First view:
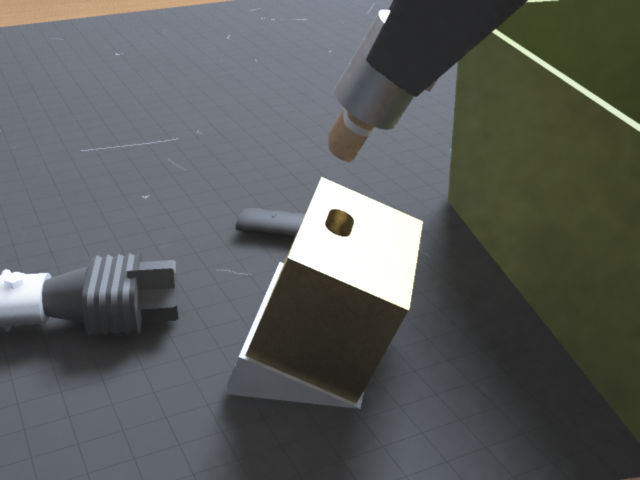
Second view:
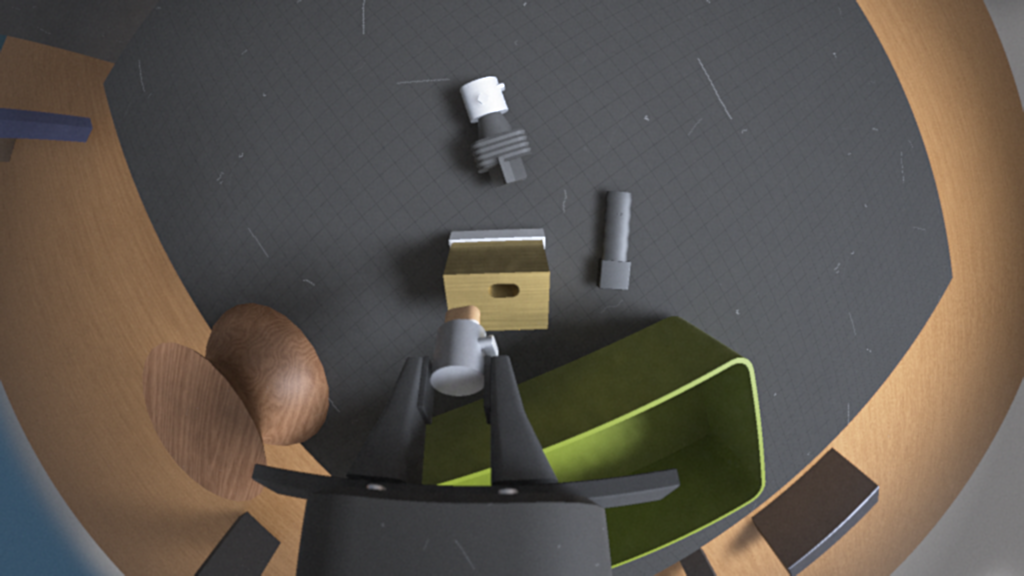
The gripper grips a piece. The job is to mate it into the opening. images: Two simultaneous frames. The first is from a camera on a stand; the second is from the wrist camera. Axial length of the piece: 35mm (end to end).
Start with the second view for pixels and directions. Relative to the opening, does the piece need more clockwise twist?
Yes.

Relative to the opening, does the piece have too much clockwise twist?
No.

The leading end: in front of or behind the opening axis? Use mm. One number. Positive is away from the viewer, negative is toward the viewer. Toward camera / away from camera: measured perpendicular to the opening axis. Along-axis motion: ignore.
-7.2

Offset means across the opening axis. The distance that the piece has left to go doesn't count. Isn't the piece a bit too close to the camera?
Yes

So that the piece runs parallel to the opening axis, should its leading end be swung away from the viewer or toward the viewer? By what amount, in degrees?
7° away

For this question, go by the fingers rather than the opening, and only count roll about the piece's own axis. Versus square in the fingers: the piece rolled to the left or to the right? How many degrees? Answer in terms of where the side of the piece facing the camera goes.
10° left
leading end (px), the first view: (340, 147)
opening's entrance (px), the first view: (339, 222)
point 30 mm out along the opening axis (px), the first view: (380, 136)
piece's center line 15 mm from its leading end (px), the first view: (369, 99)
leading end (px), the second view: (462, 313)
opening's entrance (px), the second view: (503, 290)
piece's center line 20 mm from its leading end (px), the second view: (459, 349)
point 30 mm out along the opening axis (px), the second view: (504, 329)
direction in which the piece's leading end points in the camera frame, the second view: [-0.04, -0.64, 0.76]
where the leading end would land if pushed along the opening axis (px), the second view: (467, 275)
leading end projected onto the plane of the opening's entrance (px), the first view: (300, 237)

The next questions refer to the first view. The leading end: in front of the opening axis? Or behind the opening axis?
in front

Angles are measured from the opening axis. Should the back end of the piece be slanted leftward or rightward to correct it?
It should be slanted leftward.

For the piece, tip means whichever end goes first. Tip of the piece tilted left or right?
Left
